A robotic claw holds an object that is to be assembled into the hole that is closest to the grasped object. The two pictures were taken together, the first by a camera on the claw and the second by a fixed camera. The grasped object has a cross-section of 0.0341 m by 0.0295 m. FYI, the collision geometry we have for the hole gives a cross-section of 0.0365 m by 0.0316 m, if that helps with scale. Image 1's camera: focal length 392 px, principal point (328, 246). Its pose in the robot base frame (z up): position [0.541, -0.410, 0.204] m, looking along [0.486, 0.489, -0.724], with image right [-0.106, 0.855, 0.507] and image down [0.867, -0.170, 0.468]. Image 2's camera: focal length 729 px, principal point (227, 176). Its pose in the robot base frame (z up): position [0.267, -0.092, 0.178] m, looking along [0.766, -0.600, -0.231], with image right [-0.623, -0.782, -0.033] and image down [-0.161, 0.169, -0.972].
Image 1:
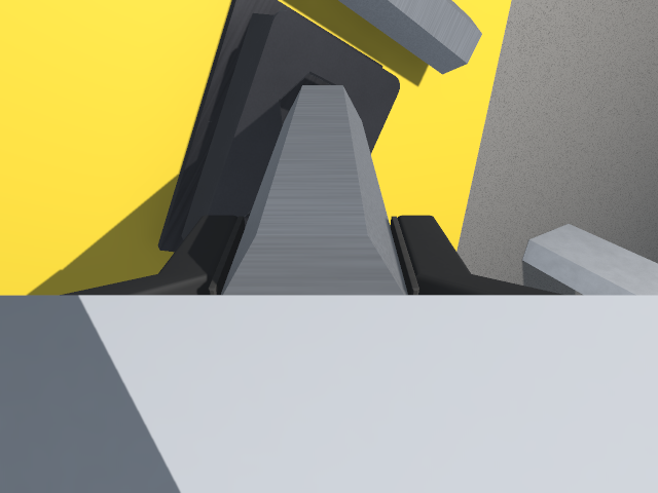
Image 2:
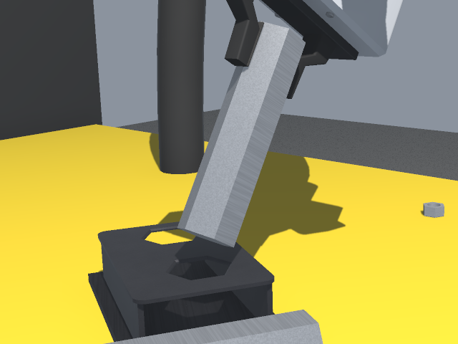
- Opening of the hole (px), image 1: (313, 115)
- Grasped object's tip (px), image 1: (323, 121)
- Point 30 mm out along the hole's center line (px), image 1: (347, 131)
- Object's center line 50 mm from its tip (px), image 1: (321, 160)
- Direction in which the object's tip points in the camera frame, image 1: [0.00, -0.53, 0.85]
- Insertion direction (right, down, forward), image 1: [-0.51, -0.47, 0.72]
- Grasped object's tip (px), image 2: (205, 237)
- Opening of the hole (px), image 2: (199, 267)
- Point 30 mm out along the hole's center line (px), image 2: (196, 215)
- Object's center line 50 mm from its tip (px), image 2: (235, 153)
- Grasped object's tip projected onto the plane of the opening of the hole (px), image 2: (206, 266)
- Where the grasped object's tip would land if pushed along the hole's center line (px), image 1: (305, 112)
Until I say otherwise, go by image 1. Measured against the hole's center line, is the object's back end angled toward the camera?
Yes
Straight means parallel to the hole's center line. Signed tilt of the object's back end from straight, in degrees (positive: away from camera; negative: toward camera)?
-28°
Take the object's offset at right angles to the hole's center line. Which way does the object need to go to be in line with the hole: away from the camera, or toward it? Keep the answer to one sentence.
It needs to go away from the camera.
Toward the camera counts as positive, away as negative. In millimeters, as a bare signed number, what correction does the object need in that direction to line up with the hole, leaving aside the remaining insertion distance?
-4.3
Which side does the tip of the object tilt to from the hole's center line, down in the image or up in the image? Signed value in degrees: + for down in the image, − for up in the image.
-13
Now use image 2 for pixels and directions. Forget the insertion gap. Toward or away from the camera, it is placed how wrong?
Too far away from the camera
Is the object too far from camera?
Yes
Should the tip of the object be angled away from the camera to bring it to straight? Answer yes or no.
yes
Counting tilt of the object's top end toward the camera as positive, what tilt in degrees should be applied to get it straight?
21°
